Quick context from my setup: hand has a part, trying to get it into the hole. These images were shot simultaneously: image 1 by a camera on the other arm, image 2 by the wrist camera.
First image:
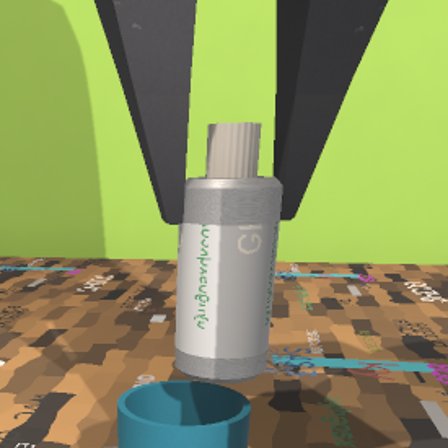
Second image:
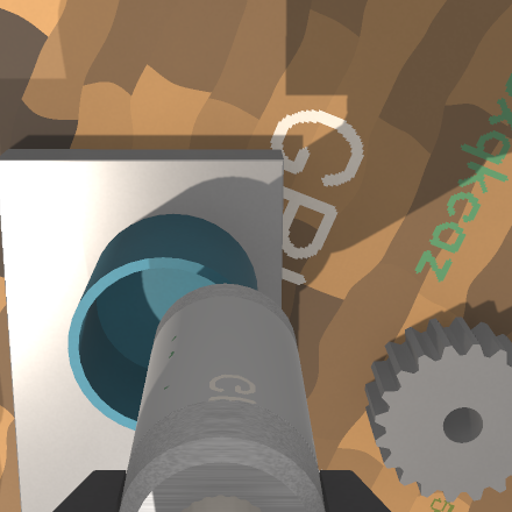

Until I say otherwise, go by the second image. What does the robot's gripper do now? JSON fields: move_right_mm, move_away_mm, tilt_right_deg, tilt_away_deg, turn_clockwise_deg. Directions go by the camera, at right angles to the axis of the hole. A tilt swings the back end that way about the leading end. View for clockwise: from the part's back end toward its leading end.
{"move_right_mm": -11.1, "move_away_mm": 5.5, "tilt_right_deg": 0, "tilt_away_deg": 0, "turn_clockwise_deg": 0}

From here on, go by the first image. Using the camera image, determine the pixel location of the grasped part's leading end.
(219, 371)

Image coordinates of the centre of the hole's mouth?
(183, 402)

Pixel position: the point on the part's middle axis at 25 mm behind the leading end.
(224, 282)

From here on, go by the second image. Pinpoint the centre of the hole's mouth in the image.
(165, 349)

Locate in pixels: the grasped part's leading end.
(225, 345)

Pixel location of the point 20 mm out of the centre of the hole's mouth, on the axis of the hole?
(155, 404)

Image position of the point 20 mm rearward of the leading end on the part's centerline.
(224, 403)

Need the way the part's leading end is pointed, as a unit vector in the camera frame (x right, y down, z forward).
[0.00, -0.24, 0.97]

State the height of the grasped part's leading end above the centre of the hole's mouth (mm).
7.0 mm

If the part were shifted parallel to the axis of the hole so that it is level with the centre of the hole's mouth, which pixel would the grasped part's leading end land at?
(225, 328)

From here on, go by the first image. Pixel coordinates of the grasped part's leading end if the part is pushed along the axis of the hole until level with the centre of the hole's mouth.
(218, 394)

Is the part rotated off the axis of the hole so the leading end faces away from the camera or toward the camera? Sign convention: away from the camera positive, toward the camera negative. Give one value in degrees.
0
